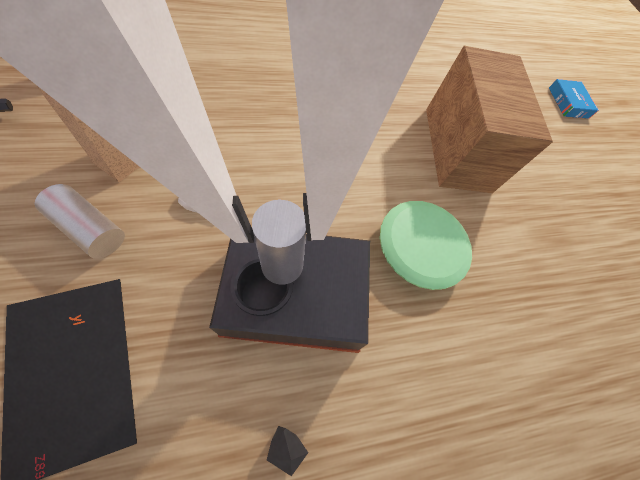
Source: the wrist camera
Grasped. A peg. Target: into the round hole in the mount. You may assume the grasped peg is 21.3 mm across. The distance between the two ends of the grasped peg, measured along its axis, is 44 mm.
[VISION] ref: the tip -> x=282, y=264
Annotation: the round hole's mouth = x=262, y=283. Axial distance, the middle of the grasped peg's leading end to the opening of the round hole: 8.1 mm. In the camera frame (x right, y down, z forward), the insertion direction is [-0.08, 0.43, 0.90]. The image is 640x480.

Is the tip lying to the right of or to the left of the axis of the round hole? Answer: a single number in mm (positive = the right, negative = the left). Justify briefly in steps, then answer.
Tip at x=282, y=264, round hole at x=262, y=283
Gap along the axis ≈ 8.1 mm
Pushed straight in, it lands at x=282, y=270
Its miss has a component of 22.9 px to the right
Scale that way ≈ 1.92 px/mm
Offset = 22.9 / 1.92 = 11.9 mm
Answer: 11.9

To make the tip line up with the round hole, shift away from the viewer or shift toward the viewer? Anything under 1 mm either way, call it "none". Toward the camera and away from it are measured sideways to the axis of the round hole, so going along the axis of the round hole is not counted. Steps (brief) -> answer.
Tip at x=282, y=264, round hole at x=262, y=283
Gap along the axis ≈ 8.1 mm
Pushed straight in, it lands at x=282, y=270
Its miss has a component of 9.5 px away from the viewer
Scale that way ≈ 1.8 px/mm
Offset = 9.5 / 1.8 = 5.3 mm
Answer: Toward
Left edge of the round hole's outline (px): x=236, y=288
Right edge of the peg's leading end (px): x=302, y=260
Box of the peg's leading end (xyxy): [261, 245, 303, 284]
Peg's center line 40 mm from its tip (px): x=279, y=227
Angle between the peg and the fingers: 6°
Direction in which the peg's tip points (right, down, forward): [-0.08, 0.44, 0.89]
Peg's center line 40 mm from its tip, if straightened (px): x=279, y=228
